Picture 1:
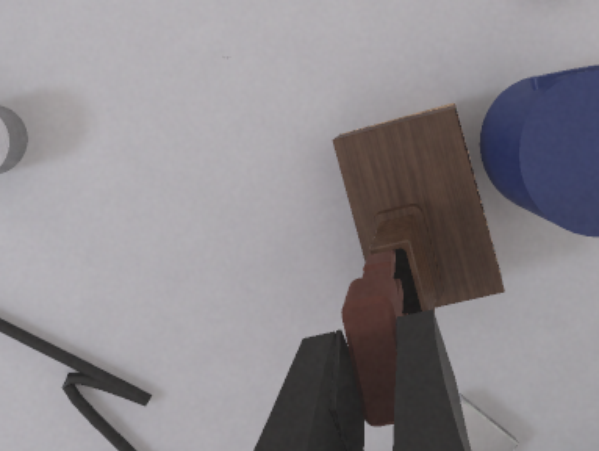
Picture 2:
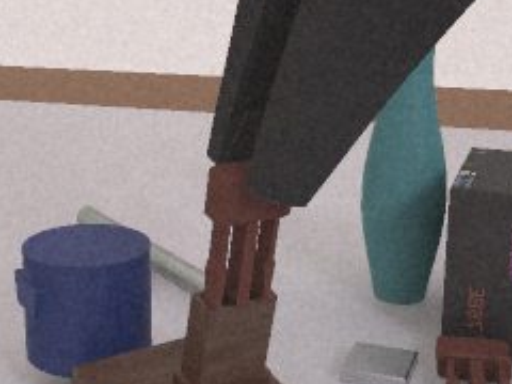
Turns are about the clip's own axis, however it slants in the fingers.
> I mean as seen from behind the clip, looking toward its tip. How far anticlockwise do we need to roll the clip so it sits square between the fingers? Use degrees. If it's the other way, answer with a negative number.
3.1

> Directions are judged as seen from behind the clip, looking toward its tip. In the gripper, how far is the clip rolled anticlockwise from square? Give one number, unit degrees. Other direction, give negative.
-3.1

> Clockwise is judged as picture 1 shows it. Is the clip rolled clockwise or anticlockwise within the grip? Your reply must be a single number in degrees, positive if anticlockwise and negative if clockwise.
-3.1

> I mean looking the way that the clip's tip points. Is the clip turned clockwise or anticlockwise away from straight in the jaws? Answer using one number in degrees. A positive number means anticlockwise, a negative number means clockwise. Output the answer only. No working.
-3.1
